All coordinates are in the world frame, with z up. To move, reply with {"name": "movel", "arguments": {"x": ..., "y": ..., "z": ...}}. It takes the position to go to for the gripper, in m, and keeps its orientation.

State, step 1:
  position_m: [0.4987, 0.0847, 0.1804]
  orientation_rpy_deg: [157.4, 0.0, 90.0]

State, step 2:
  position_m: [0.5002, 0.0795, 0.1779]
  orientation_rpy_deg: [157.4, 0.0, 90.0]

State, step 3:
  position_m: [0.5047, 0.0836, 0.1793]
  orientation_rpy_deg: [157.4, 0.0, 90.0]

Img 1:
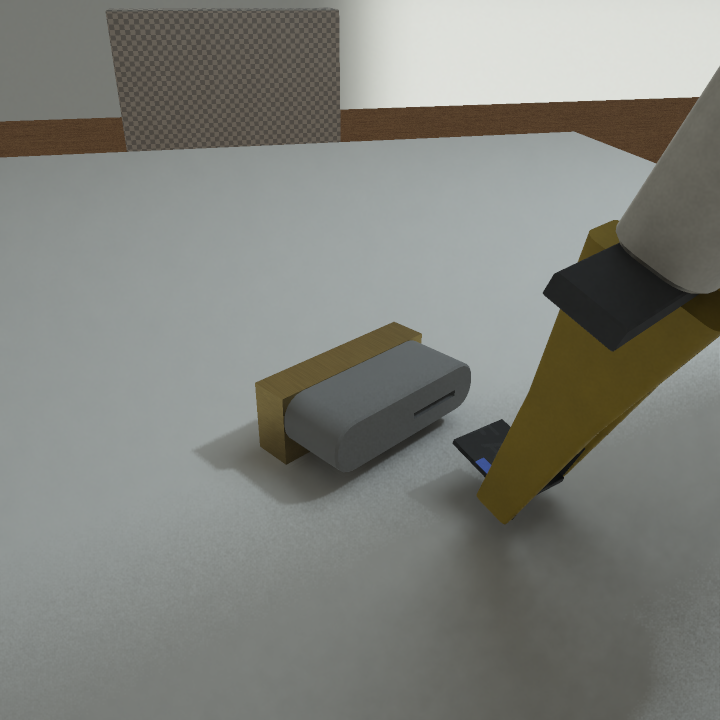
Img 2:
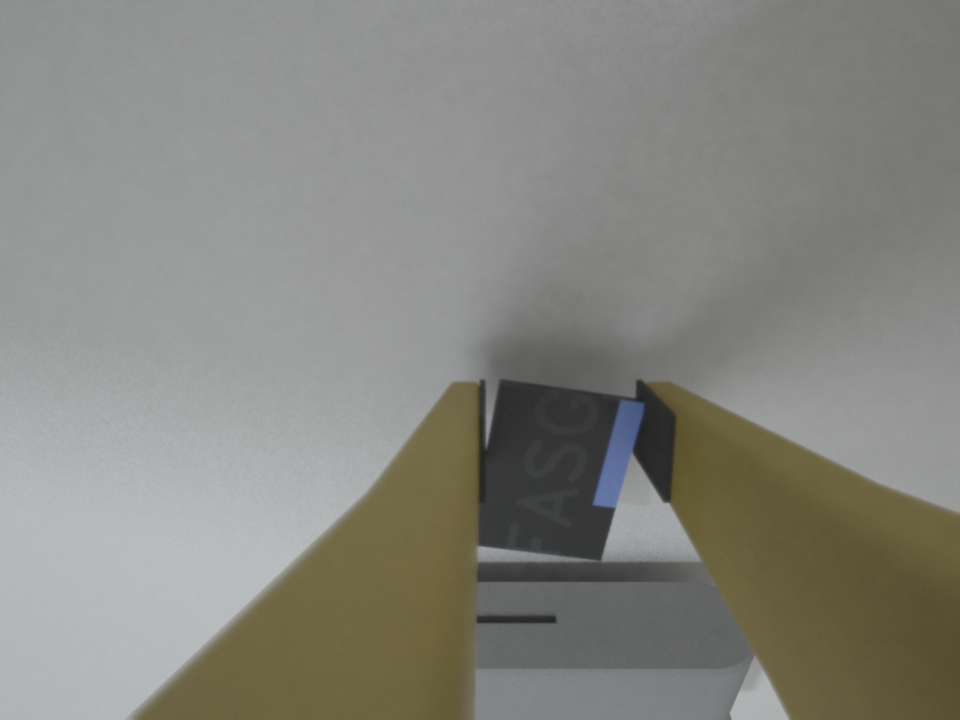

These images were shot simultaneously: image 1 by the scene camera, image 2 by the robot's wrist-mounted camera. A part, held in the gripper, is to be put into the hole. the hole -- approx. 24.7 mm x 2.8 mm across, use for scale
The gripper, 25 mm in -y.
{"name": "movel", "arguments": {"x": 0.5047, "y": 0.0586, "z": 0.1793}}

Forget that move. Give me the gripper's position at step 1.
[0.4987, 0.0847, 0.1804]
